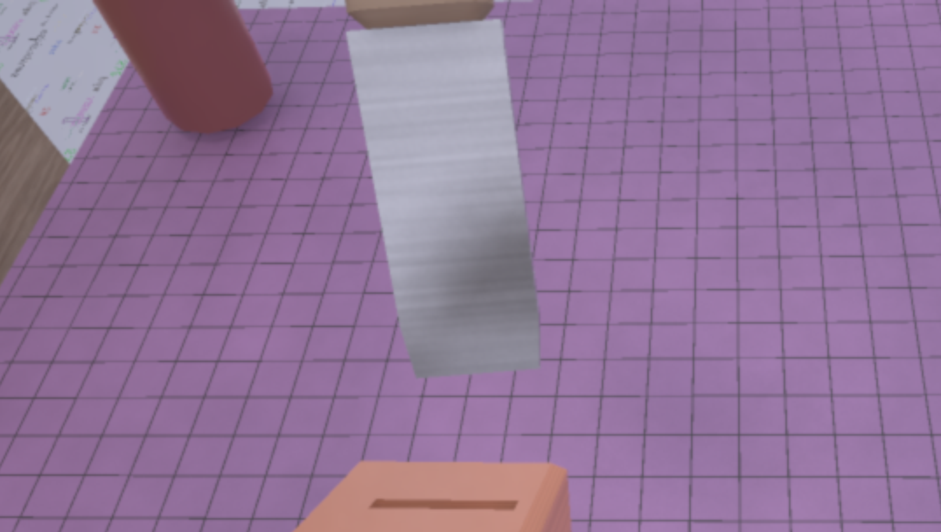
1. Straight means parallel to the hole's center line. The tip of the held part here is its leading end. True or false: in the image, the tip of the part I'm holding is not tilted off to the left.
True
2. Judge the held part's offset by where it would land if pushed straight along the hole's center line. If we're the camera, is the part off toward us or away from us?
away from us
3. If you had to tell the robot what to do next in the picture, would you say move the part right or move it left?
I'd say move it left.
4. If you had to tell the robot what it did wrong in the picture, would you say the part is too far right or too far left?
I'd say it's too far right.
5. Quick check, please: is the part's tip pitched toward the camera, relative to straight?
Yes
